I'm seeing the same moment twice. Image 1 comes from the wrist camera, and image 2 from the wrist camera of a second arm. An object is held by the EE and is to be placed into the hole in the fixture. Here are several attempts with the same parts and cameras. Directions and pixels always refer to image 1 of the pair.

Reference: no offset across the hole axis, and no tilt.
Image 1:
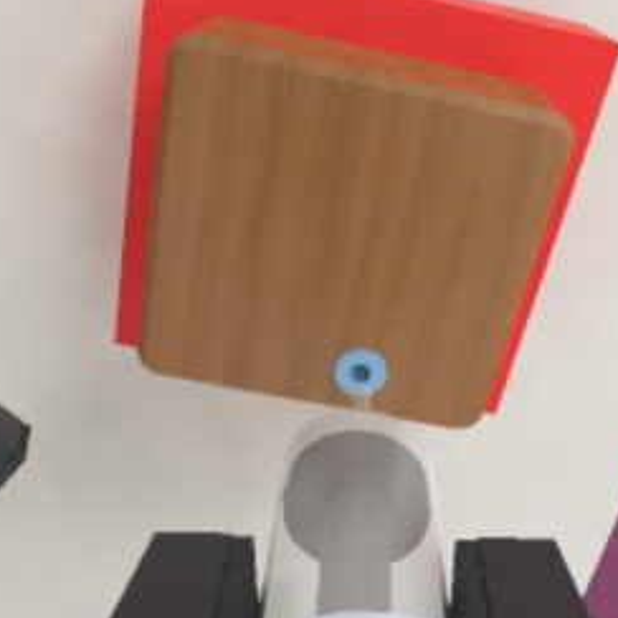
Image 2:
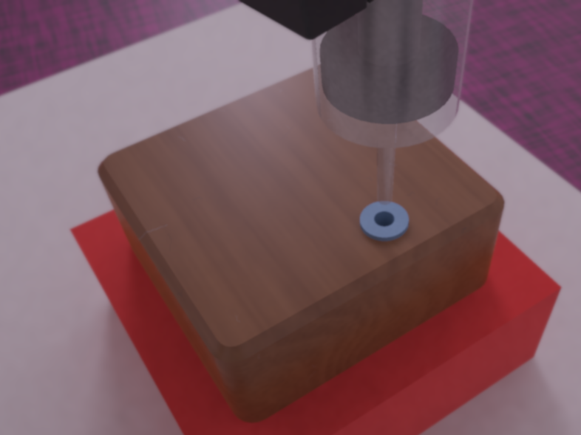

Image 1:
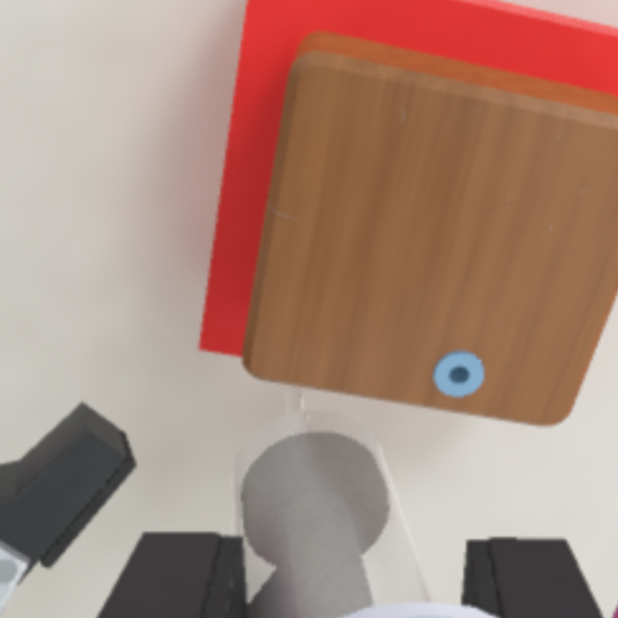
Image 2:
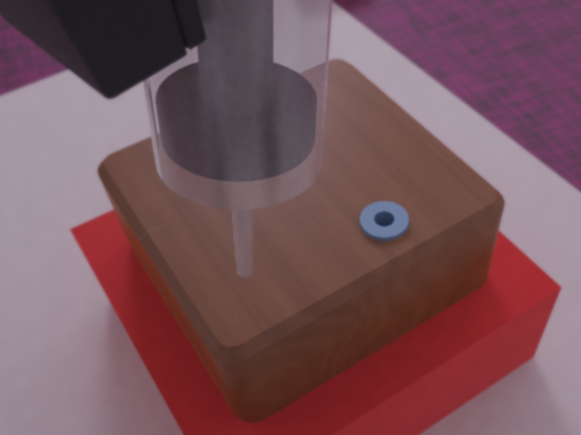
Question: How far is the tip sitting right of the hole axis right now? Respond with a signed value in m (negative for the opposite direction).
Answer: -0.0316
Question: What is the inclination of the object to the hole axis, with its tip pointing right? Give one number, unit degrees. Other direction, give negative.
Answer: -9
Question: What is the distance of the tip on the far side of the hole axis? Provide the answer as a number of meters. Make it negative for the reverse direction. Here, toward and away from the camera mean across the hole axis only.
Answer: -0.0058
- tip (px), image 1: (292, 392)
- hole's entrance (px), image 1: (459, 375)
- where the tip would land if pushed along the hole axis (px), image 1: (295, 362)

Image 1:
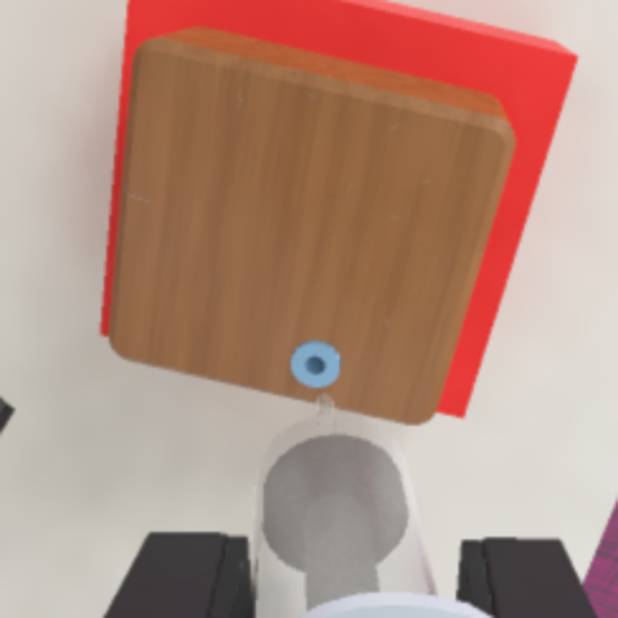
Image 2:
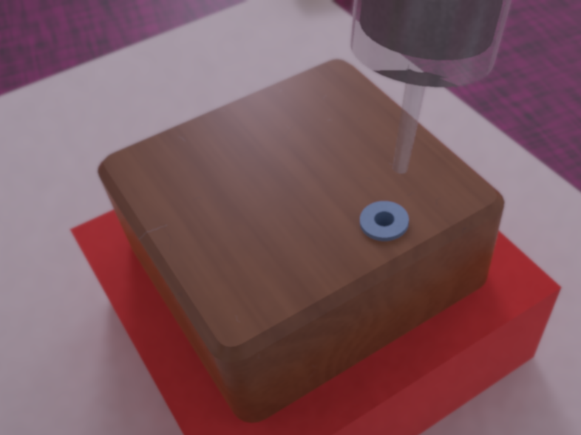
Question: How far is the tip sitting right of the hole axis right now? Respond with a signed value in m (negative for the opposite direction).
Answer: 0.0034
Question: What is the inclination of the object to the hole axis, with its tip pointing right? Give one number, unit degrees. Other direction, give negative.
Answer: -10
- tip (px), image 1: (324, 400)
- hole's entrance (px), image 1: (315, 365)
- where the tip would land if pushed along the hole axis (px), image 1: (332, 369)
